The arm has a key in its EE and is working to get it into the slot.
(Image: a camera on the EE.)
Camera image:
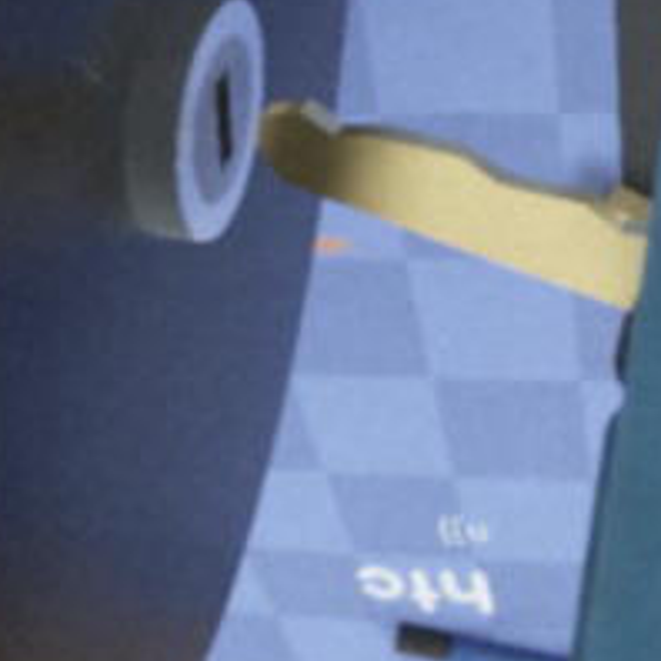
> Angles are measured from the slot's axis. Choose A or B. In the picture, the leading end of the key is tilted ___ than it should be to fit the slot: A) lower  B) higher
B
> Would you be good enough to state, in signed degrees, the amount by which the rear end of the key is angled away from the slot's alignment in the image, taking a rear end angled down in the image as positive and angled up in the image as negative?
+12°
